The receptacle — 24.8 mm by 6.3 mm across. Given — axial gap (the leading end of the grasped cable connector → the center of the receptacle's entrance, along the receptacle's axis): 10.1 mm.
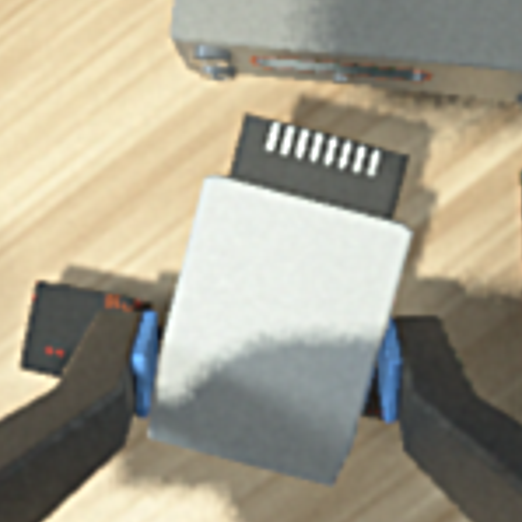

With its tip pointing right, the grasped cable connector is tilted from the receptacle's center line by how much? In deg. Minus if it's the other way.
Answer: +9.3
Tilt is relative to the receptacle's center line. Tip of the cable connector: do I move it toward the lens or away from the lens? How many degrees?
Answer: Away from the lens, 8.7°
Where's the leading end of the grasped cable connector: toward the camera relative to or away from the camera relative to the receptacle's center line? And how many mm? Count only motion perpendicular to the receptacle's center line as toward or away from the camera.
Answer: Unclear from this view: probably between 9.0 mm toward and 2.0 mm away. I'd look again from closer, or from another side.
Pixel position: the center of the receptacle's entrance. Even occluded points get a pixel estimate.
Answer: [341, 68]
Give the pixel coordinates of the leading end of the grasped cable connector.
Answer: [327, 133]
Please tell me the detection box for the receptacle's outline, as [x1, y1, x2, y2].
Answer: [256, 57, 426, 79]
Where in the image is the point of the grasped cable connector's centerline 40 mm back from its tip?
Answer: [256, 401]
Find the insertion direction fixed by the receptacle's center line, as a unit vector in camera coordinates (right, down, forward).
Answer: [0.10, -0.99, 0.07]
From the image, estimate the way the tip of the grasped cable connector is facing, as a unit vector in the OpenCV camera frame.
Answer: [0.25, -0.96, -0.09]
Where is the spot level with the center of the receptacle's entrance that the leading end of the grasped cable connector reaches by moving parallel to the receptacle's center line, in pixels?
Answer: [333, 64]
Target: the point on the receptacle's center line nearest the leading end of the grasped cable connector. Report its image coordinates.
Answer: [335, 137]
